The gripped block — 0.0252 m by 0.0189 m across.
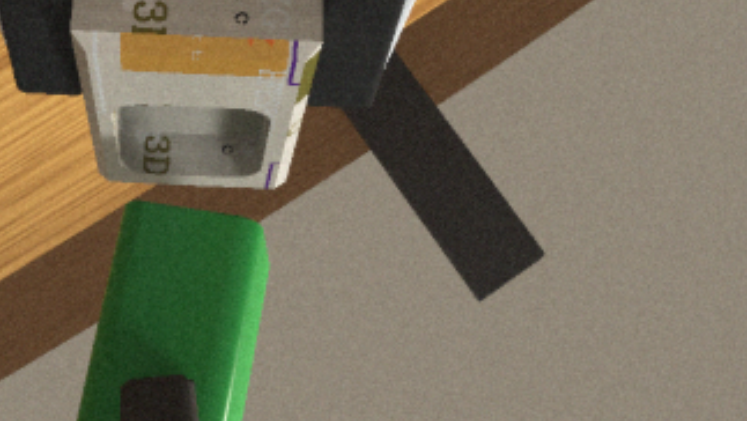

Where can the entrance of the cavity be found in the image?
(190, 143)
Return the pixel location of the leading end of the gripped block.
(200, 235)
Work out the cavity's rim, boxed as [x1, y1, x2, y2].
[110, 102, 273, 178]
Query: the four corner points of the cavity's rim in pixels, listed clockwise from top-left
(110, 102), (273, 110), (259, 178), (120, 172)
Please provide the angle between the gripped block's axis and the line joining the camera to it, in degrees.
74 degrees
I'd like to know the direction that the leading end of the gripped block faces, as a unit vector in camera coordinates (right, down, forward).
[0.17, -0.86, 0.49]
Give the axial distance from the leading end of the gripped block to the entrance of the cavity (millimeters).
12 mm
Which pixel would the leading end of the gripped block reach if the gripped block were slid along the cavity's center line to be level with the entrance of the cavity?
(203, 159)
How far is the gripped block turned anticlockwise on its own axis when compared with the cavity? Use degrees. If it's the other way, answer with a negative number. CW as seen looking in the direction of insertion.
7
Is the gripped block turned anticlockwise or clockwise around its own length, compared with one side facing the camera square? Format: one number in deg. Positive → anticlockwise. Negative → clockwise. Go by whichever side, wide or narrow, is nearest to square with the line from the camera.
9
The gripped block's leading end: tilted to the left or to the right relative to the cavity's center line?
Right
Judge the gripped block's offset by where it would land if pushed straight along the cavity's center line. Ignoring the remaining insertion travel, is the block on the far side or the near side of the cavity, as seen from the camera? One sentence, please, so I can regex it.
It is on the far side.
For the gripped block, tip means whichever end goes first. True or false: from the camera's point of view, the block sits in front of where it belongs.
False
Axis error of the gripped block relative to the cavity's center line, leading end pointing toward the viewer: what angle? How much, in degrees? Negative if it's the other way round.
0
